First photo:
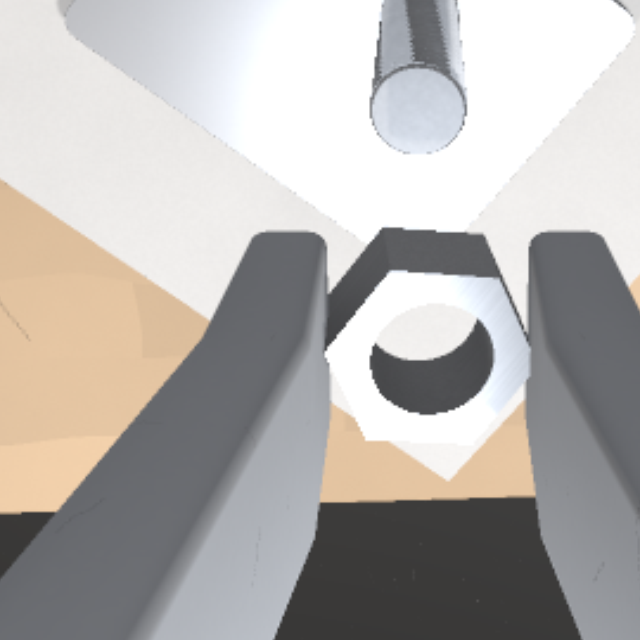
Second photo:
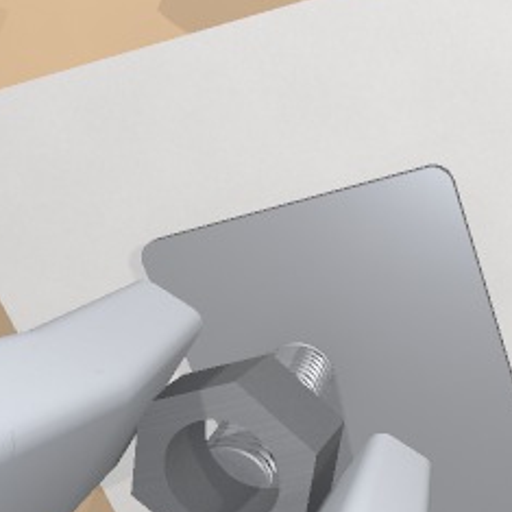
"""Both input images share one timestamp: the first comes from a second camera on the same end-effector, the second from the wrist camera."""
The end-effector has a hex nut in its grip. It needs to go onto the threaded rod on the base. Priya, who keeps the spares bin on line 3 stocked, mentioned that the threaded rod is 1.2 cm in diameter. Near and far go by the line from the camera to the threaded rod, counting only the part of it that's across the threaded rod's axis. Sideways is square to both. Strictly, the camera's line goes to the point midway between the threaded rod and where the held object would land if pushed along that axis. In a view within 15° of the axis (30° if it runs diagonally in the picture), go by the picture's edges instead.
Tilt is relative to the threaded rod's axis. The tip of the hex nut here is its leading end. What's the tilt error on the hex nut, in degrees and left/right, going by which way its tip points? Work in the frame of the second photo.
6° right
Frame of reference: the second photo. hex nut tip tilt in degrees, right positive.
6
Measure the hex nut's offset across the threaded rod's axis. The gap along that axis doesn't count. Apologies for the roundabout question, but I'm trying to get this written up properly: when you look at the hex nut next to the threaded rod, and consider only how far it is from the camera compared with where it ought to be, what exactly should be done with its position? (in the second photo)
Move it farther from the camera
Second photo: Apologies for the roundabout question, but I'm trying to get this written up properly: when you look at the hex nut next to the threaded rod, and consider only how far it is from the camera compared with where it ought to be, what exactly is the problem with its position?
It's too close to the camera
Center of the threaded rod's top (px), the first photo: [418, 111]
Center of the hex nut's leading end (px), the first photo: [421, 308]
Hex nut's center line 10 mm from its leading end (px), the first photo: [432, 358]
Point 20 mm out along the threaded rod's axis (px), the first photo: [416, 183]
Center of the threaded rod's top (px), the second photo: [229, 484]
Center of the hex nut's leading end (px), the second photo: [258, 439]
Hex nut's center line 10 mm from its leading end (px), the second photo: [222, 474]
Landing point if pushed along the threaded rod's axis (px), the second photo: [289, 390]
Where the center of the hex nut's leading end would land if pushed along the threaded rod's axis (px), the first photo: [422, 245]
